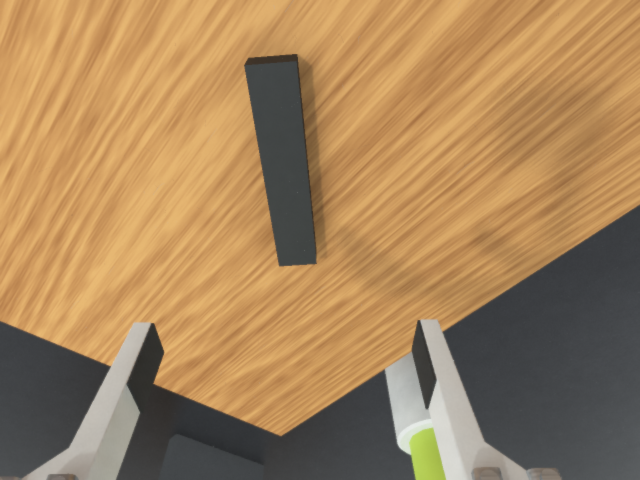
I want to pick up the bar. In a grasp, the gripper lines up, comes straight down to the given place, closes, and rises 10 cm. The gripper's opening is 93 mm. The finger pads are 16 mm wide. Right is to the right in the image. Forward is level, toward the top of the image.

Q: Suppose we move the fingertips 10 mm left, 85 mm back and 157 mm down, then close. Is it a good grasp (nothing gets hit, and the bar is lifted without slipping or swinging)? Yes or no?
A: Yes
